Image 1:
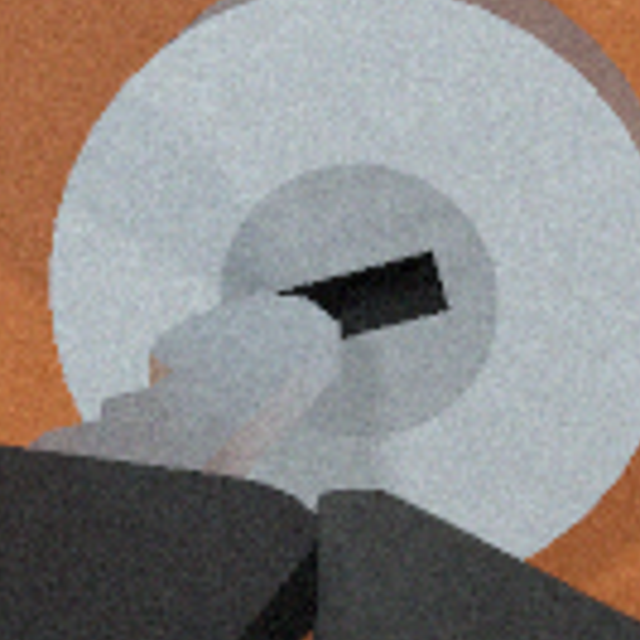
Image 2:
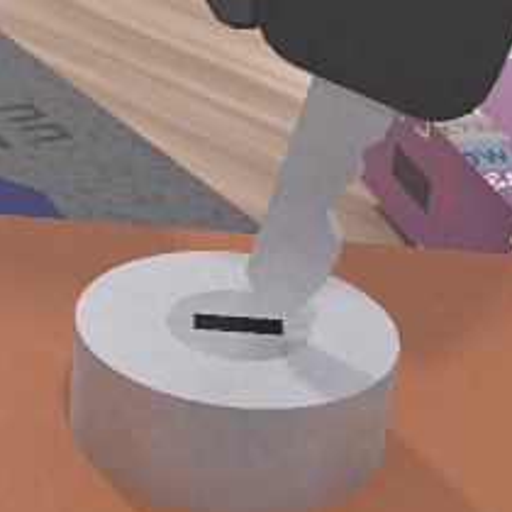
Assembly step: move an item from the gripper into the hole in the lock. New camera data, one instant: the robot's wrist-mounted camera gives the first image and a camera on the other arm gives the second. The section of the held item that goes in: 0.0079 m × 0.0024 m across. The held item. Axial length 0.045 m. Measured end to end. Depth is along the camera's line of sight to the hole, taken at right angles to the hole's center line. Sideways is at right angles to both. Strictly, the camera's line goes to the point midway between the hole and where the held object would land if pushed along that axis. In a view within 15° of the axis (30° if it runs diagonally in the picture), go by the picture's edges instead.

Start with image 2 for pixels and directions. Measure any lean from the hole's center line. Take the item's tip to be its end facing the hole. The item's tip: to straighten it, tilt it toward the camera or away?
Away, by 2°.

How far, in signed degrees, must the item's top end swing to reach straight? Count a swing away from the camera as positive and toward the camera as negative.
-2°

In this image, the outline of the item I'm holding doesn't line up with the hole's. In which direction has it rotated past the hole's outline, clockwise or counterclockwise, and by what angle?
Clockwise, 18°.

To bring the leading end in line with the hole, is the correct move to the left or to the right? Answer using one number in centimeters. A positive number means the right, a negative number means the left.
-0.35

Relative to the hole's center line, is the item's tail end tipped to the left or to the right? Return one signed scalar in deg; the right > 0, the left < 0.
12

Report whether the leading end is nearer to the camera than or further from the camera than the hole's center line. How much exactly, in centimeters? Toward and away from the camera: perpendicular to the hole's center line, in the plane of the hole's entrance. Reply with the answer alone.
nearer, 0.03 cm

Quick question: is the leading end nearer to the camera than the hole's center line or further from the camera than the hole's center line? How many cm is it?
nearer, 0.03 cm
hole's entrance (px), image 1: (357, 302)
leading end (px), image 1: (282, 318)
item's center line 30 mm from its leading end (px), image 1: (24, 569)
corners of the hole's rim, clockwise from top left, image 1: (266, 294), (432, 249), (450, 310), (284, 354)
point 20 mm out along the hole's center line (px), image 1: (304, 425)
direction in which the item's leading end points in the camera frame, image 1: [0.35, -0.37, 0.86]
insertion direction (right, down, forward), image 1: [0.16, -0.31, 0.94]
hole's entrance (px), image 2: (238, 324)
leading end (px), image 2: (276, 312)
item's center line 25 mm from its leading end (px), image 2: (368, 60)
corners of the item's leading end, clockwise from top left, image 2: (268, 302), (291, 312), (285, 321), (262, 311)
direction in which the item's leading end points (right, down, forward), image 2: [-0.32, 0.74, 0.59]
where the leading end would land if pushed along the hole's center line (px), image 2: (274, 330)
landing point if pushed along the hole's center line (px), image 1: (288, 308)

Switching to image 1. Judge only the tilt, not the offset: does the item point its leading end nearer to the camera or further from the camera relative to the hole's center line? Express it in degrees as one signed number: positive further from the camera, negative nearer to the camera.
-9

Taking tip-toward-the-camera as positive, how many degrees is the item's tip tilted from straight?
9 degrees
